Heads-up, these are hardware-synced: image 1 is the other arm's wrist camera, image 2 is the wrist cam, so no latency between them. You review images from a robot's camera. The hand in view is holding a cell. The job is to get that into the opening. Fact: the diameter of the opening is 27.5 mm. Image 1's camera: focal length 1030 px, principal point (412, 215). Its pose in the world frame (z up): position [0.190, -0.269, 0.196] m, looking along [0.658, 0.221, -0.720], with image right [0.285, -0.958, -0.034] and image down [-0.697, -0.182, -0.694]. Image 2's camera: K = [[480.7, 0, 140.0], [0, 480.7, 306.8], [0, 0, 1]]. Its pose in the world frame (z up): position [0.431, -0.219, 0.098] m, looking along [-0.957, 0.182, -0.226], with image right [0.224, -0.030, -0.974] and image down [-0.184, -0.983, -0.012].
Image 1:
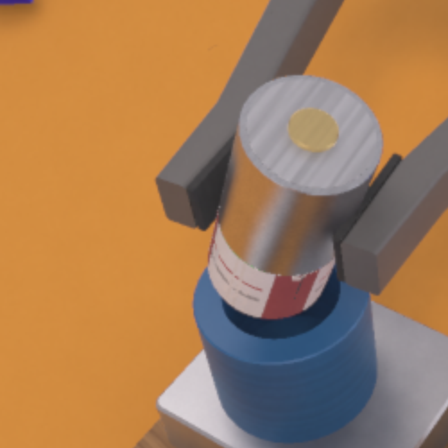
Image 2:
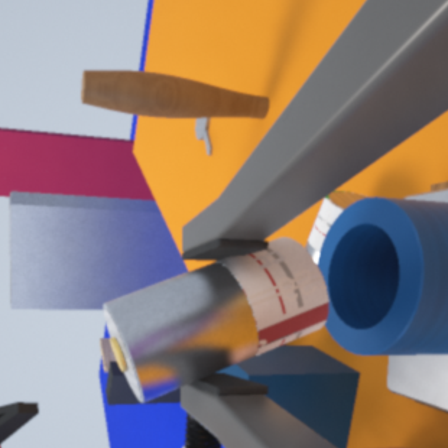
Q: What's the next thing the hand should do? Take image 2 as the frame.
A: Tilt the cell's back end 21° toward the top of the picture, pivoting on its leading end. Move the cell 2.2 mm toward the top of the picture and 4.6 mm toward the viewer. Then push it straight in.
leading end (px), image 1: (267, 265)
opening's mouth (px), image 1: (281, 291)
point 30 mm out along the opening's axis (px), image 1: (263, 199)
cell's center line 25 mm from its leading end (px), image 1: (288, 205)
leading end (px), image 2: (297, 283)
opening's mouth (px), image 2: (360, 276)
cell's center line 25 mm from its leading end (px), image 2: (212, 317)
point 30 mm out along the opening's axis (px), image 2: (253, 273)
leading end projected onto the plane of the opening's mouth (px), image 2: (348, 284)
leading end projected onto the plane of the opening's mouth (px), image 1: (276, 308)
